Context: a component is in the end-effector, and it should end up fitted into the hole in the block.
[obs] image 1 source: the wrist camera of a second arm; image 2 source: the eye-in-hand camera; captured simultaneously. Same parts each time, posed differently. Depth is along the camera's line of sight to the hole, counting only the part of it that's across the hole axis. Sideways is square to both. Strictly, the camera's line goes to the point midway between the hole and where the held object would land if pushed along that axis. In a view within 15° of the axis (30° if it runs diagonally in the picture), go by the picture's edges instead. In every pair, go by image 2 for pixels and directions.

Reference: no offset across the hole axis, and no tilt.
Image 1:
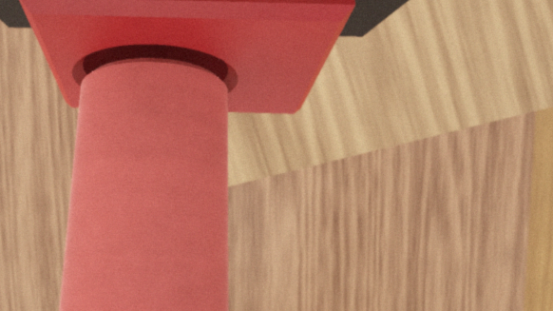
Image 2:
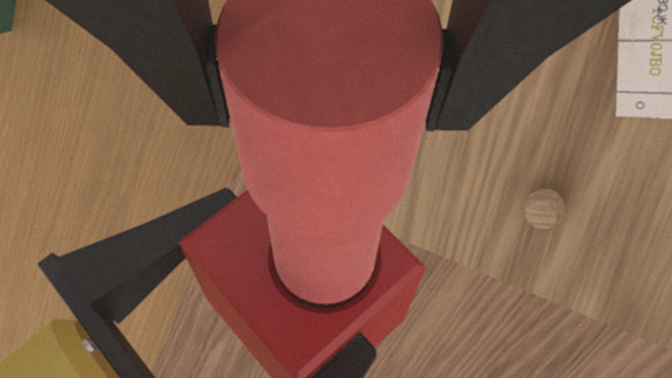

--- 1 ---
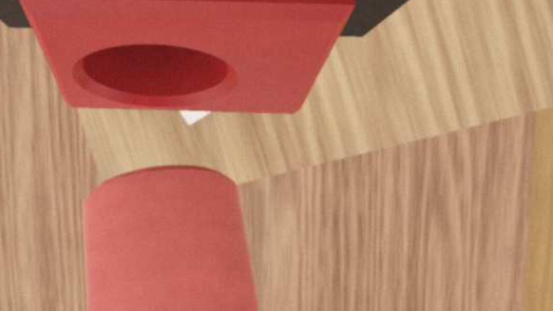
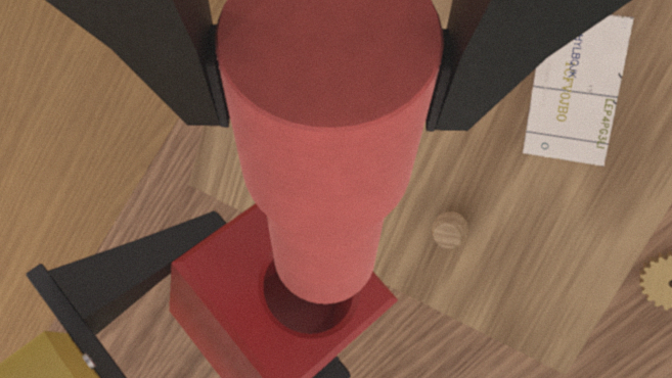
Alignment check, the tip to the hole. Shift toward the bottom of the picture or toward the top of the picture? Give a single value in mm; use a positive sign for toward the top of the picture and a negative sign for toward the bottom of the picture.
-3

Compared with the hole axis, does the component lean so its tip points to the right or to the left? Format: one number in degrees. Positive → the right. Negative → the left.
12

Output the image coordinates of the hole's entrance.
(310, 285)

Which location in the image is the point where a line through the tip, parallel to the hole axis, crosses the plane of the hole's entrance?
(309, 278)

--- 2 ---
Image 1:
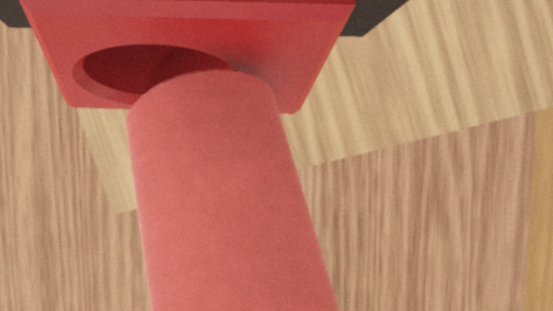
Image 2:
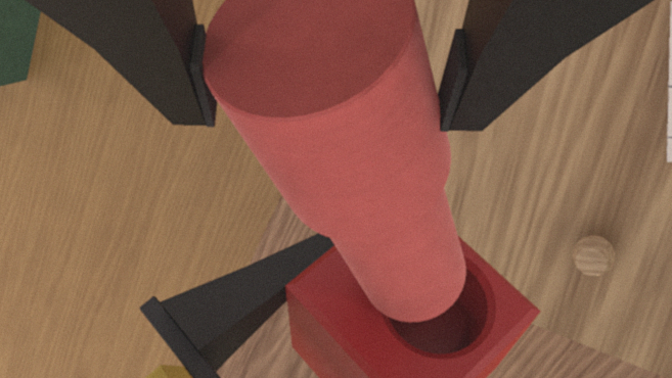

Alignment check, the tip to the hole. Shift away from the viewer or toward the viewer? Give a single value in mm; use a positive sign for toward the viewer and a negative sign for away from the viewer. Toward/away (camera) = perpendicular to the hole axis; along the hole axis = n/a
3

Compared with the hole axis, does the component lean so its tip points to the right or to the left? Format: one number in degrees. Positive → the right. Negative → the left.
15

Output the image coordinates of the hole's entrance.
(437, 300)

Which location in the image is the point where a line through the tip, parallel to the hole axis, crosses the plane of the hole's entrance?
(411, 282)
